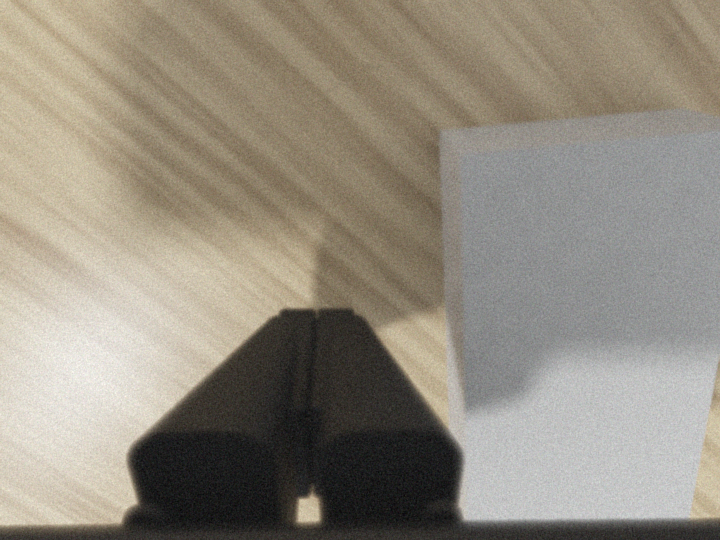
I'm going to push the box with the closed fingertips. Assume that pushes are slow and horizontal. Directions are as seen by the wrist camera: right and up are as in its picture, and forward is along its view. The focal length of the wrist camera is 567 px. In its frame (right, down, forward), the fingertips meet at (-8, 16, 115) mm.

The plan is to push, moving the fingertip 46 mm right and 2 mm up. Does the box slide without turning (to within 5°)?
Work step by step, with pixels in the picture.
The push goes from (318, 349) to (547, 341).
In the picture, it goes mostly right.
The center of mass is at (569, 336). Projected to the push's height, it's at (571, 340).
The push's line passes through the center of mass.
Pushing right, through the center of mass, slides it with almost no turn.
Answer: Yes
